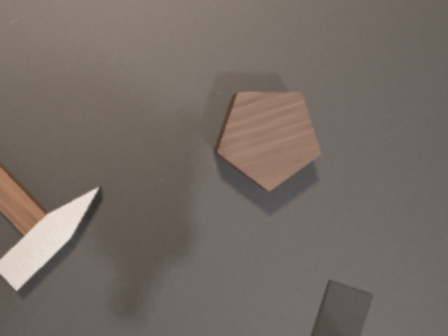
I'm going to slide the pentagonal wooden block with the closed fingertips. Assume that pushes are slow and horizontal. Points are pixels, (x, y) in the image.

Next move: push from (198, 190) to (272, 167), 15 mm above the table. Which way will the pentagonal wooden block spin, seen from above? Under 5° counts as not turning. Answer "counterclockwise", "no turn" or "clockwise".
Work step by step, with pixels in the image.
In the image, it goes mostly right.
The center of mass is at (265, 136).
The push's line passes below the center of mass.
Pushing right, below the center of mass, turns it counterclockwise.
Answer: counterclockwise
